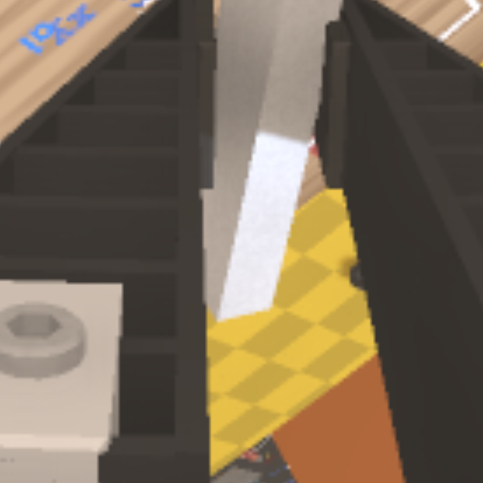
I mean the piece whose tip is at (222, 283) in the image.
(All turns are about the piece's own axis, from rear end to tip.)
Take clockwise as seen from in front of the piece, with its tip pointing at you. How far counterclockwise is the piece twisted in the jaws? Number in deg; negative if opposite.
-25.6
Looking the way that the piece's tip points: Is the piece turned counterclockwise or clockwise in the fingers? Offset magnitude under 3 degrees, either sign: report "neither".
counterclockwise
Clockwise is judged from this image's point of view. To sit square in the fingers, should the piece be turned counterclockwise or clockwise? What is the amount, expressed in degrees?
clockwise, 25.6 degrees
